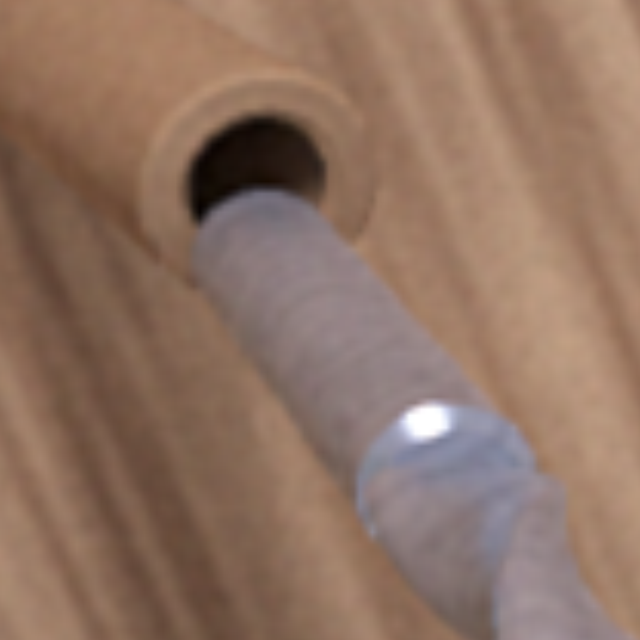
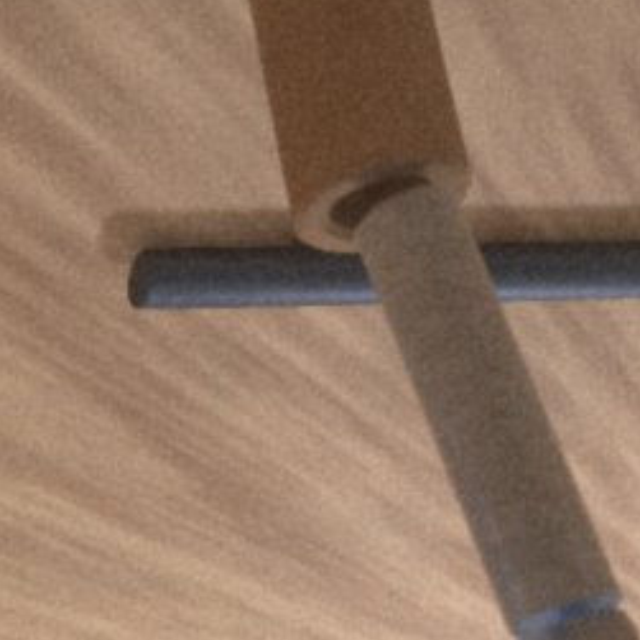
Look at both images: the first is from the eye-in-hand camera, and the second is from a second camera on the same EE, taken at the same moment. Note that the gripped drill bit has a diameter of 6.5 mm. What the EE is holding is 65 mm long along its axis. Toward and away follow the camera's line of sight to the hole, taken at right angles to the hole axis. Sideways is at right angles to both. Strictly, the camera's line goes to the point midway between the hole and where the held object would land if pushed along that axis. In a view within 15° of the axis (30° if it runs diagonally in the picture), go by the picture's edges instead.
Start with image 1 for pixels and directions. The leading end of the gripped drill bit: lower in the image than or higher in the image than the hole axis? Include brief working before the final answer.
Leading end at [258, 252], hole at [261, 188]
Gap along the axis ≈ 1.7 mm
Pushed straight in, it lands at [244, 241]
Its miss has a component of 53.7 px down in the image
Scale that way ≈ 20.18 px/mm
Offset = 53.7 / 20.18 = 2.7 mm
So: Lower

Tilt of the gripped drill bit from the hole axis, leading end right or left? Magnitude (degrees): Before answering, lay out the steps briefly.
Leading end at [258, 252]
30 mm back along its center line: [459, 502]
If it were straight, that would be at [575, 486]
The difference has a component of 110.6 px left
At about 27.0 px/mm, that's 110.6 / 27.0 = 4.1 mm
Its back end leans asin(4.1 / 30) = 8° that way, so its leading end points right
So: Right, 8°

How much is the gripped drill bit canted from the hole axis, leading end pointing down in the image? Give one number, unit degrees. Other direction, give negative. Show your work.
Leading end at [258, 252]
30 mm back along its center line: [459, 502]
If it were straight, that would be at [575, 486]
The difference has a component of 18.4 px down in the image
At about 25.6 px/mm, that's 18.4 / 25.6 = 0.7 mm
Its back end leans asin(0.7 / 30) = 1° that way, so its leading end points up in the image
So: -1
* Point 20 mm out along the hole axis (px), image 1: [452, 318]
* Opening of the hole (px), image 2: [382, 209]
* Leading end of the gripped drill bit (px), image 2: [401, 210]
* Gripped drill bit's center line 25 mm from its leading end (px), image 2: [543, 561]
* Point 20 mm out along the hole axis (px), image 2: [443, 489]
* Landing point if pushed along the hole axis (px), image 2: [396, 186]

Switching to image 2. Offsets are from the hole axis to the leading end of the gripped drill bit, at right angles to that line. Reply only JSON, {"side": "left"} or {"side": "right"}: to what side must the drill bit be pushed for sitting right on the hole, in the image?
{"side": "left"}

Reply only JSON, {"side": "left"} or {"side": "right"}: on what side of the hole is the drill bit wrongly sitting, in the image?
{"side": "right"}

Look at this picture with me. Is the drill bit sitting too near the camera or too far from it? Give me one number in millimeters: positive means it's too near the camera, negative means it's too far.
+2.5 mm

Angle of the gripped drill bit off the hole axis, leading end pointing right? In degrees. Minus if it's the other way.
-8

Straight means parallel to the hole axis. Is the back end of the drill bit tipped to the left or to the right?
right
